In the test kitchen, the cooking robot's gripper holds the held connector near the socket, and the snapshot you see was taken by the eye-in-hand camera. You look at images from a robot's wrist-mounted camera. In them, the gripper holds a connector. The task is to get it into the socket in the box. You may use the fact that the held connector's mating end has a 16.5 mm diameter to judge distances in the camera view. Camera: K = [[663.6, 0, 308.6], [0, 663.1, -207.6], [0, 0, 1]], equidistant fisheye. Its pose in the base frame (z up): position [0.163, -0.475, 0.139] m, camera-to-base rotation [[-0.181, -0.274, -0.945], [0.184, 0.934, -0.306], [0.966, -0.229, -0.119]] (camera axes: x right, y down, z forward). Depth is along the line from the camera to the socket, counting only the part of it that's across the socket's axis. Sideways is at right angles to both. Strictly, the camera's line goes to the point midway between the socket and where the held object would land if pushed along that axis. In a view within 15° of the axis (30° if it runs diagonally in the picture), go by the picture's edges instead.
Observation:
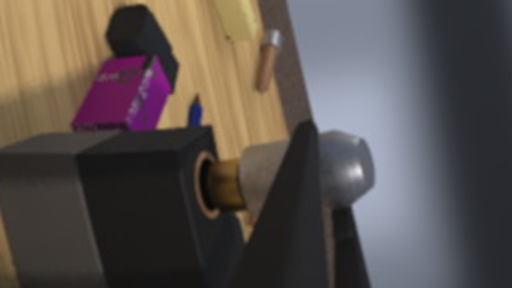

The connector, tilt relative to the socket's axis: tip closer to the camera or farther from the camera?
Farther
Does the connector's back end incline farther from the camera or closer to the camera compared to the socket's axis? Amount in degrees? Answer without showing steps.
Closer, 7°
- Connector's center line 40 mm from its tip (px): (343, 167)
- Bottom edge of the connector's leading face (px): (217, 206)
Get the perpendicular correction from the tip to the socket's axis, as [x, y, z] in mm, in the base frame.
[1.1, -1.5, 0.0]
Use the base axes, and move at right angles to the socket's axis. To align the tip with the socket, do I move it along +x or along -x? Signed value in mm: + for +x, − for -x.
1.1
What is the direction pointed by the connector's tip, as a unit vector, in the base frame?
[-0.11, 0.08, -0.99]
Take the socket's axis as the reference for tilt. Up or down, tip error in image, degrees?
Down 3°
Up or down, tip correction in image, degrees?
Up 3°
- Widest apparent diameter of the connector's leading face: 37 px
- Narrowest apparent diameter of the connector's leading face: 18 px
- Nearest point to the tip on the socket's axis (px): (212, 184)
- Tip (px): (214, 188)
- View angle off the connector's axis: 62°
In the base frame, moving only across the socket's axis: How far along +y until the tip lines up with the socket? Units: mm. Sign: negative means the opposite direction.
-1.5
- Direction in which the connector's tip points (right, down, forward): [-0.92, 0.33, 0.19]
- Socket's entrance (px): (209, 184)
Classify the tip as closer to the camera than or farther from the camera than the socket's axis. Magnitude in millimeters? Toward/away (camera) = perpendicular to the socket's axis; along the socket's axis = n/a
Farther, 1.5 mm
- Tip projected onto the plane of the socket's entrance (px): (211, 188)
